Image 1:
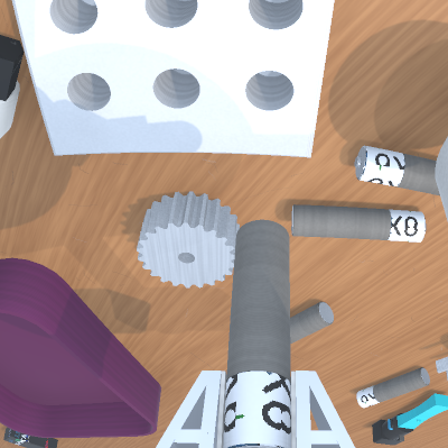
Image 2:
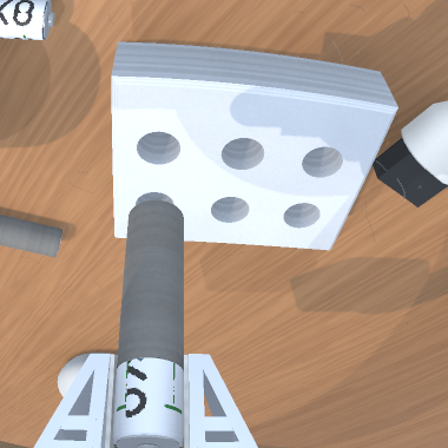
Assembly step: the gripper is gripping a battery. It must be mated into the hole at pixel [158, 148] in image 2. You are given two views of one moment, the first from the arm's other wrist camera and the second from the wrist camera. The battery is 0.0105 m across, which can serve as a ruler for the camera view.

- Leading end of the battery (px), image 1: [262, 236]
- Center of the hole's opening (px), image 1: [269, 91]
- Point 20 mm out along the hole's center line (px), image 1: [267, 141]
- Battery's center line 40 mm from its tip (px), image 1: [257, 431]
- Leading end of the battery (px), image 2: [156, 217]
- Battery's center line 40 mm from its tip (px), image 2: [148, 420]
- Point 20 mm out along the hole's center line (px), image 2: [156, 205]
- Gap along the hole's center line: 34.7 mm
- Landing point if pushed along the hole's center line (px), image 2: [160, 109]
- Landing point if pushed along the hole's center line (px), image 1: [267, 133]

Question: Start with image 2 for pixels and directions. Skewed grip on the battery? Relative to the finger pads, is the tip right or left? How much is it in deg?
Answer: 0°

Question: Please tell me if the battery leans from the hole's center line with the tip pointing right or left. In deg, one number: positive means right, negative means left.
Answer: 0

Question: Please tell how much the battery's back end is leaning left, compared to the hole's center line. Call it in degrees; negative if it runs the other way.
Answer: 0

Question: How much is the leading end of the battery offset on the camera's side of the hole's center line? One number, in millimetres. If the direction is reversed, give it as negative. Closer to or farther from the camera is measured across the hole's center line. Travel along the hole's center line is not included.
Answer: 12.5

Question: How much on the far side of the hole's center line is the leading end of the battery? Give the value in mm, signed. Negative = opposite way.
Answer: -12.5

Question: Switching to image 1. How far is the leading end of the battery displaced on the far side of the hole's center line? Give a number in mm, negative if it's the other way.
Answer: 12.5

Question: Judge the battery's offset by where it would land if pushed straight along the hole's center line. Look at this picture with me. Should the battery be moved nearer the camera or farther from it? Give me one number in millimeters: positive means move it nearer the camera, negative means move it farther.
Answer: +12.5 mm
